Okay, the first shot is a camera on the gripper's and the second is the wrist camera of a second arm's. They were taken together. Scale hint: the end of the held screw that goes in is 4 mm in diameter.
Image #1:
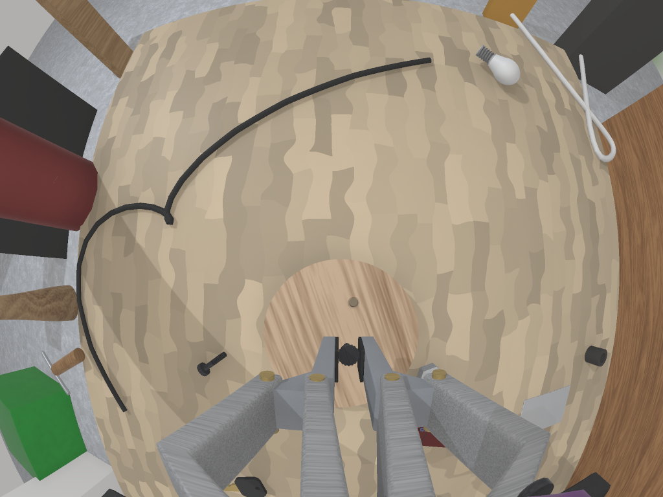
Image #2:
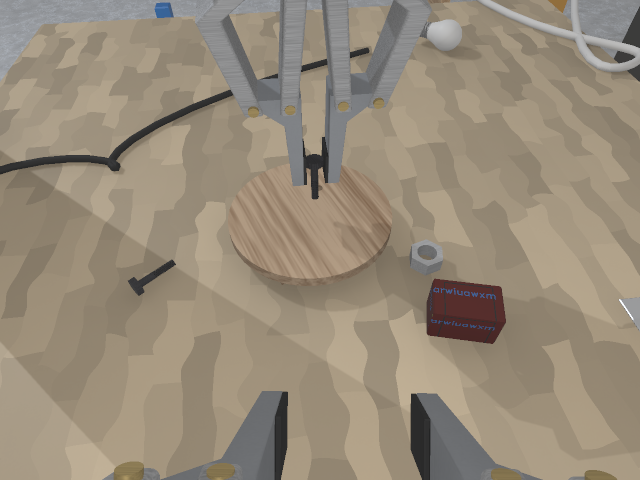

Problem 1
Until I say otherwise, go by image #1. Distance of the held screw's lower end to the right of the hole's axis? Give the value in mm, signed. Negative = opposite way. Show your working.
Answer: Tip at [346, 346], hole at [353, 302]
Gap along the axis ≈ 12.4 mm
Pushed straight in, it lands at [346, 340]
Its miss has a component of 7.3 px to the left
Scale that way ≈ 1.77 px/mm
Offset = 7.3 / 1.77 = 4.1 mm
Answer: -4.1

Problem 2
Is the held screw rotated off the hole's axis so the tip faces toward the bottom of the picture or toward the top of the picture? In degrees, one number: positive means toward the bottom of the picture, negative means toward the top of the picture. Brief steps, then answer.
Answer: Tip at [346, 346]
20 mm back along its center line: [348, 354]
If it were straight, that would be at [347, 358]
The difference has a component of 4.4 px toward the top of the picture
At about 2.04 px/mm, that's 4.4 / 2.04 = 2.2 mm
Its rear end leans asin(2.2 / 20) = 6° that way, so its tip points toward the bottom of the picture
Answer: 6

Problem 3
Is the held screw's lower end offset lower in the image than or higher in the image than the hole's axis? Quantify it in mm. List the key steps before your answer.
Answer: Tip at [346, 346], hole at [353, 302]
Gap along the axis ≈ 12.4 mm
Pushed straight in, it lands at [346, 340]
Its miss has a component of 37.7 px toward the bottom of the picture
Scale that way ≈ 1.71 px/mm
Offset = 37.7 / 1.71 = 22.0 mm
Answer: lower, 22.0 mm

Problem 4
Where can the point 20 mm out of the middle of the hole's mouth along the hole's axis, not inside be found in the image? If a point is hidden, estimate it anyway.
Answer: [355, 307]

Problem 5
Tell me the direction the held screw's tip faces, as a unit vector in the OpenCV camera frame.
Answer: [0.02, 0.19, 0.98]

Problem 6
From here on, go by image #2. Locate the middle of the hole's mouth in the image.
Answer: [318, 186]

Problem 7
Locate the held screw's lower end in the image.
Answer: [315, 197]

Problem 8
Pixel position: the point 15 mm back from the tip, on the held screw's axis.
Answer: [314, 174]

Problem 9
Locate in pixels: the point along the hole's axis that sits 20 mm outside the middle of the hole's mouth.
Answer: [317, 159]

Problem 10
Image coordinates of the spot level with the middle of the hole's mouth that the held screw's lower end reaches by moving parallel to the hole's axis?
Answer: [315, 213]
